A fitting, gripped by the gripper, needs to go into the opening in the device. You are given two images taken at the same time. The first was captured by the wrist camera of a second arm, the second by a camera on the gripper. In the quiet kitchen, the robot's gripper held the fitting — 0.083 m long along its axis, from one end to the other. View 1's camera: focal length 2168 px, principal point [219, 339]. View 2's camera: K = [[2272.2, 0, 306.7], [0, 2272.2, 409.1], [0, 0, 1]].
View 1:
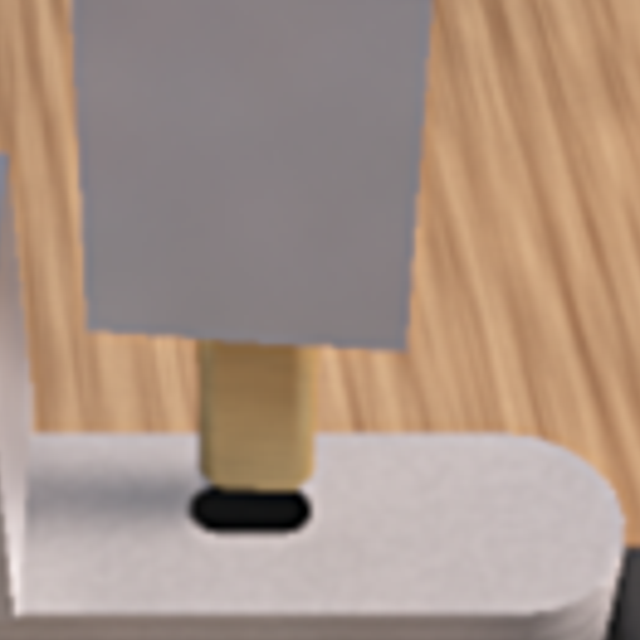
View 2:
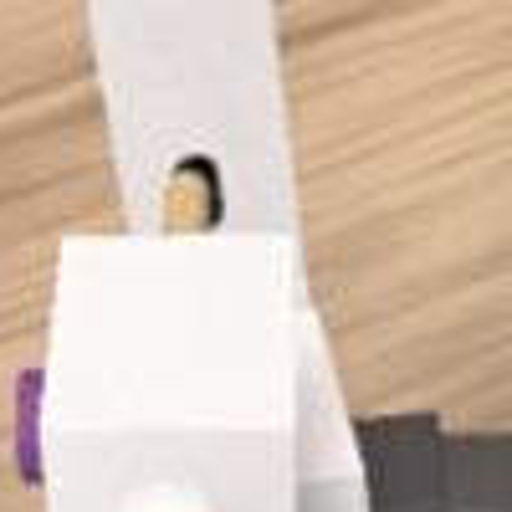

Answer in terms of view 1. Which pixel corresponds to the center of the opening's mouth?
[250, 509]
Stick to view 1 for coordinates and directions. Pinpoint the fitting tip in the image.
[255, 470]
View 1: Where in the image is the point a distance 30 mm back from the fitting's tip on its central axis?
[262, 70]
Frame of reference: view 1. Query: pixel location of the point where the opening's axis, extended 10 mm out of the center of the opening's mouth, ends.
[252, 408]
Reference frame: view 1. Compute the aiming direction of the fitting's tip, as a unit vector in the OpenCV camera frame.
[0.00, 0.78, 0.62]
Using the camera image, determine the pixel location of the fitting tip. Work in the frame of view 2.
[186, 208]
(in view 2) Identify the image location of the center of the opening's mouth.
[198, 193]
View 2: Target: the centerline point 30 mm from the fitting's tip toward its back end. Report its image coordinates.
[176, 430]
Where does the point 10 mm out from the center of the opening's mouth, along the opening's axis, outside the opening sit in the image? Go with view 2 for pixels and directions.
[214, 257]
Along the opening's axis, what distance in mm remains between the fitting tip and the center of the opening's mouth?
2.4 mm
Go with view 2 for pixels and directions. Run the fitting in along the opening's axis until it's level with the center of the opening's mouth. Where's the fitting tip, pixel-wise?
[183, 193]
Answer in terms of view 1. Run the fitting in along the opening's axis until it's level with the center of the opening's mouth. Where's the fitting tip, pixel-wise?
[255, 493]
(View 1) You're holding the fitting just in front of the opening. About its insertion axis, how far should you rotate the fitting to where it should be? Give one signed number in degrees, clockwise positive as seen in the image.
-6°
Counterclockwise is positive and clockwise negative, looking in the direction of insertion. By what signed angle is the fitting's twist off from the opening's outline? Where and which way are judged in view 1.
-6°
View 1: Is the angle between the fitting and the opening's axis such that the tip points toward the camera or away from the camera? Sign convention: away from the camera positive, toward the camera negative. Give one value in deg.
-9
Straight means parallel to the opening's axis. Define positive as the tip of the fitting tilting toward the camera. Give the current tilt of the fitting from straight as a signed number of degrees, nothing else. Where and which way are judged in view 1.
9
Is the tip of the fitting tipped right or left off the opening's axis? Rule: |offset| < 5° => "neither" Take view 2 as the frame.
right
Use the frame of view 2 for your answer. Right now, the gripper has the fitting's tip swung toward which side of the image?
Right
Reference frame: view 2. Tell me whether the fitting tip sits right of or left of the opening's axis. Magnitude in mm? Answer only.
left, 1.3 mm
